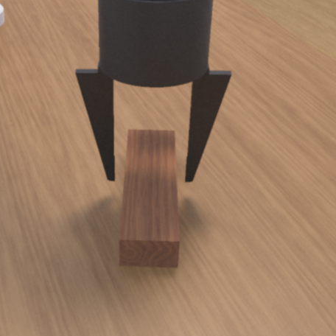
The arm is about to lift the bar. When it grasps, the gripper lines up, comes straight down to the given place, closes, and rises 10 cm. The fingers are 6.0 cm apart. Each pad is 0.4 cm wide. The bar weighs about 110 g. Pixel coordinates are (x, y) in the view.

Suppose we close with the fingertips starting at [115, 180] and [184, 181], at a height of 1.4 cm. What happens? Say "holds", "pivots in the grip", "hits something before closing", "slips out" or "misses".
holds
